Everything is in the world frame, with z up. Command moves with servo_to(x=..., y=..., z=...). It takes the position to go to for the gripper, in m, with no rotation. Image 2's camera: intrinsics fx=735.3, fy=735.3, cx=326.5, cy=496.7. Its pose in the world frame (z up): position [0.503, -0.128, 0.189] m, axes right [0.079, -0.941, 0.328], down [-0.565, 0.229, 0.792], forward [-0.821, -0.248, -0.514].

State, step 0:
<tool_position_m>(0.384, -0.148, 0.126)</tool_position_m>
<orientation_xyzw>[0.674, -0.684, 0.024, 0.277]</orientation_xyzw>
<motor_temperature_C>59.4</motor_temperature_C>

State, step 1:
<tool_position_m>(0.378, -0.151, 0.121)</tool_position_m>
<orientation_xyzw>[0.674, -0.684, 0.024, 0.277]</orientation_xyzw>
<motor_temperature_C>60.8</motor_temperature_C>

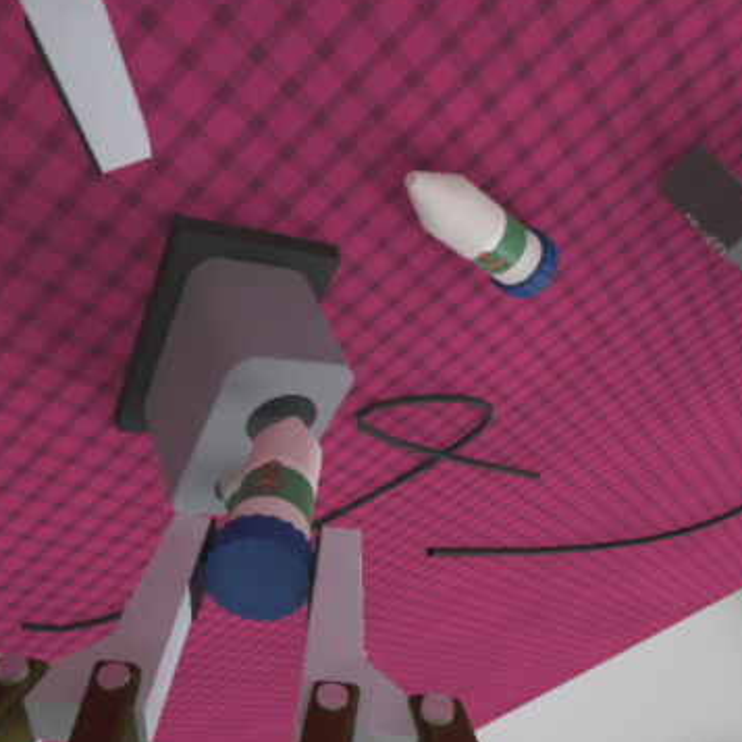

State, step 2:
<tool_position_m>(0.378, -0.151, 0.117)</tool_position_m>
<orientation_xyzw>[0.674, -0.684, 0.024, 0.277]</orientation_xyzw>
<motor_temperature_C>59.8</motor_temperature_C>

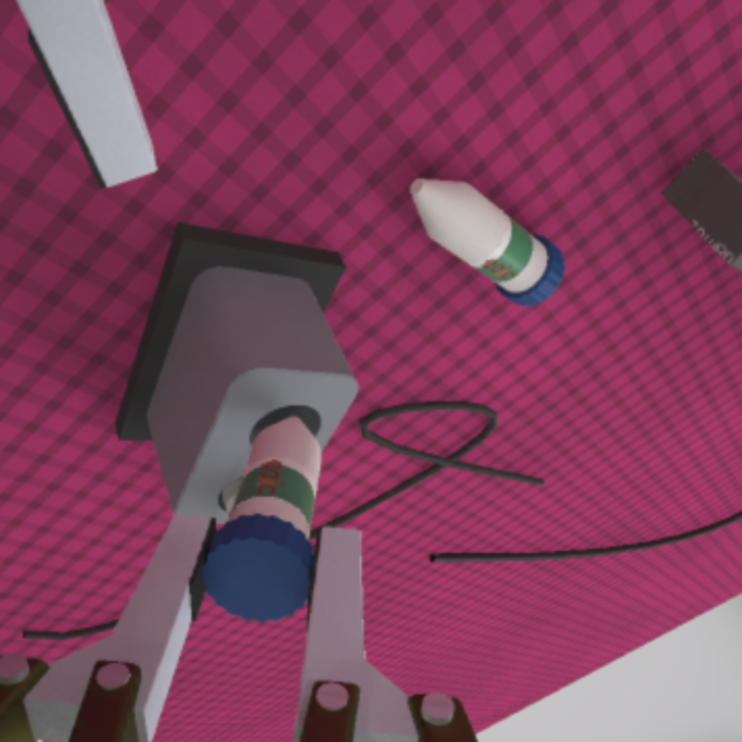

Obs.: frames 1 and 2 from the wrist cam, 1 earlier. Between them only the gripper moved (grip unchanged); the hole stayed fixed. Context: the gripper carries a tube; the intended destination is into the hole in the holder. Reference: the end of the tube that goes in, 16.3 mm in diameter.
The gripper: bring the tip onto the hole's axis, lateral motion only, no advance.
servo_to(x=0.370, y=-0.150, z=0.117)

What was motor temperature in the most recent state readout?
59.8 C
